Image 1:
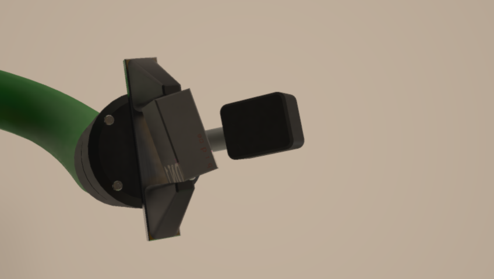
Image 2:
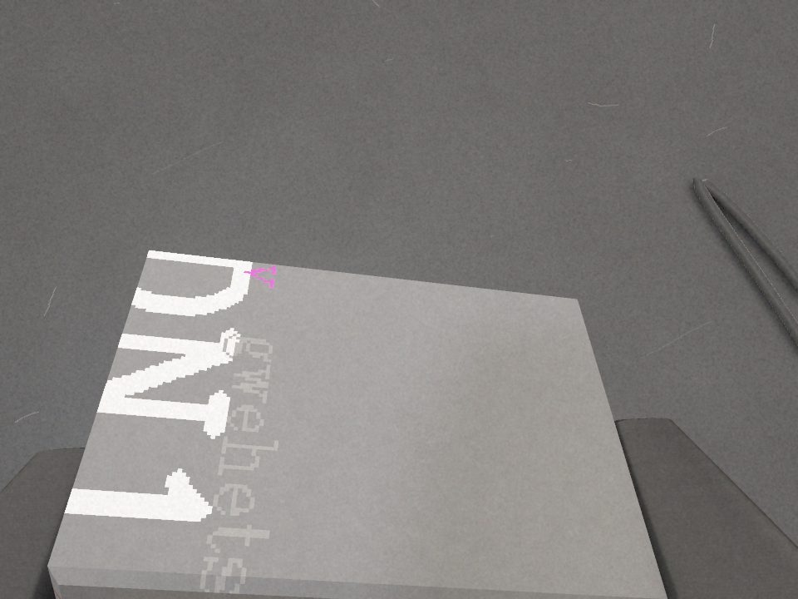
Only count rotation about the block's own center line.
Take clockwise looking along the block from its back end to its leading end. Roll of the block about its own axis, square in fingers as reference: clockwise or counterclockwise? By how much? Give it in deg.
Clockwise, 13°

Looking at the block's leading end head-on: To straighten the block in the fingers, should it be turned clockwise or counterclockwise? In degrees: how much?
Clockwise, 13°

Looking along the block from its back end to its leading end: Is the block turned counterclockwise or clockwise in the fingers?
Clockwise

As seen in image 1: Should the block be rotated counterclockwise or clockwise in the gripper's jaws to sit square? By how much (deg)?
Clockwise, 13°
